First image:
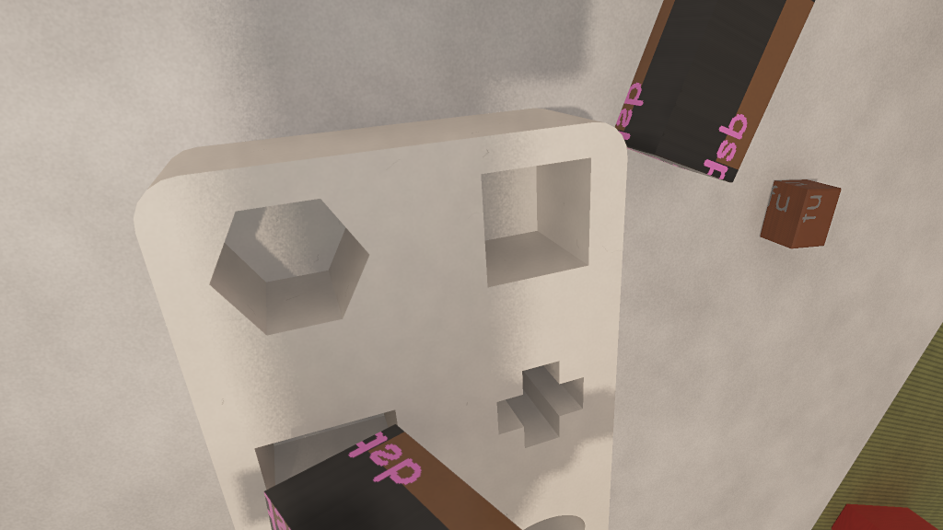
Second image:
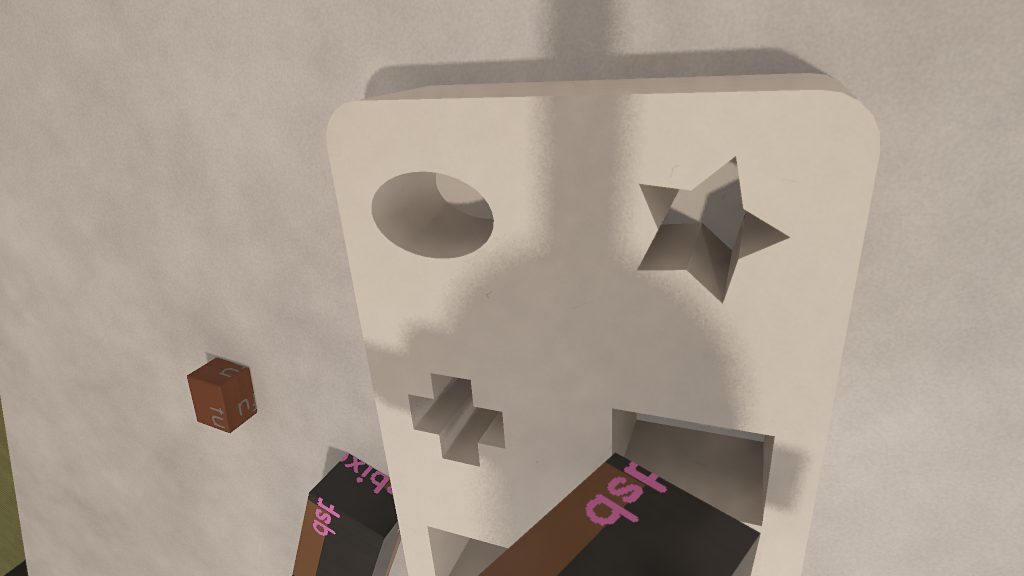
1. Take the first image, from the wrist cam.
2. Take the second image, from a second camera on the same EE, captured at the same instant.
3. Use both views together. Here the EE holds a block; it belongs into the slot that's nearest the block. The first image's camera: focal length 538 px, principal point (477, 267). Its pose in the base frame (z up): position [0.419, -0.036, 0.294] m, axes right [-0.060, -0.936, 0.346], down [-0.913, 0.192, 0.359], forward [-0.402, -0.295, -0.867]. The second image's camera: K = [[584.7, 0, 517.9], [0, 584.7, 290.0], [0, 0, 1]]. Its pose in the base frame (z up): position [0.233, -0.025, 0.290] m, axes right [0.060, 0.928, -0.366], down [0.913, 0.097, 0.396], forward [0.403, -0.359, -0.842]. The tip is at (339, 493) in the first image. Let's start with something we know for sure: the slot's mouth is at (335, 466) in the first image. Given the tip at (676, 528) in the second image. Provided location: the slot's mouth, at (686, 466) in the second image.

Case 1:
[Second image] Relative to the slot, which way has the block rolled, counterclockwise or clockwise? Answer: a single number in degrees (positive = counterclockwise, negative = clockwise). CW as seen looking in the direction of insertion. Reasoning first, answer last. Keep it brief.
Across its tip, its midline runs from (613, 490) to (751, 573)
Matched to the slot, that would run from (613, 493) to (752, 570)
So it's rolled about 4° clockwise
So: -4
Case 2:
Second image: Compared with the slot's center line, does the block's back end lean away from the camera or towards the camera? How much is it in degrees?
Away, 2°
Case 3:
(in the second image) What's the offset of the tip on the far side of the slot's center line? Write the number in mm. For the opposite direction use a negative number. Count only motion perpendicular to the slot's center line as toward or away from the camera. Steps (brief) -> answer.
The second image: tip at (676, 528), slot at (686, 466)
The first image: tip at (339, 493), slot at (335, 466)
Let g be the gap along the axis, d the offset away from the second image's camera, and s the offset to the right in the second image
s ≈ 0.4 mm
In the second image it looks 12.3 mm out along the axis: 0.64 g + 0.76 d = 12.3
In the first image it looks 5.8 mm out along the axis: 0.66 g - 0.75 d - 0.04 s = 5.8
Solving: g = 13.9 mm, d = 4.5 mm
So: +4.5
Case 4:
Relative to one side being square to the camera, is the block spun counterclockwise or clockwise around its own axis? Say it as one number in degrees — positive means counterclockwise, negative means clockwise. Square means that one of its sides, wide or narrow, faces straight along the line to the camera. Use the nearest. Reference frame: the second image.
+20
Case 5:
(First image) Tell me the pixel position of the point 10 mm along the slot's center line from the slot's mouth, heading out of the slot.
(340, 495)
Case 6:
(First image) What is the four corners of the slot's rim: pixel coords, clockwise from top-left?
(254, 448), (395, 409), (406, 482), (276, 523)
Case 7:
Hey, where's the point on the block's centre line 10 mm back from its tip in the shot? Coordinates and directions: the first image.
(362, 519)
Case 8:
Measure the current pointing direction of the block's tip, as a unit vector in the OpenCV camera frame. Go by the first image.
[-0.66, -0.26, 0.70]
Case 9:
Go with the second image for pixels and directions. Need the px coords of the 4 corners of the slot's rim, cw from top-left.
(612, 408), (774, 436), (761, 526), (611, 492)
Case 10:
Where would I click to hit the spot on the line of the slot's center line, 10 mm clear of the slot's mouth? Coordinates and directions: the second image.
(680, 498)
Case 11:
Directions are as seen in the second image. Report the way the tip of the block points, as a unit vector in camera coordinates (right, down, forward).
[0.68, -0.33, 0.65]
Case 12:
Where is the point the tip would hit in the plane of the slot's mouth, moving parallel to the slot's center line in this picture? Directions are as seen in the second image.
(685, 482)
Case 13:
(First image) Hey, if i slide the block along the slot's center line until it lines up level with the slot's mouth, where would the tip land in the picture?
(332, 452)
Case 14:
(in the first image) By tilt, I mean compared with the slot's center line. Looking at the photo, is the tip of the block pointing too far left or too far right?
It's pointing too far left.
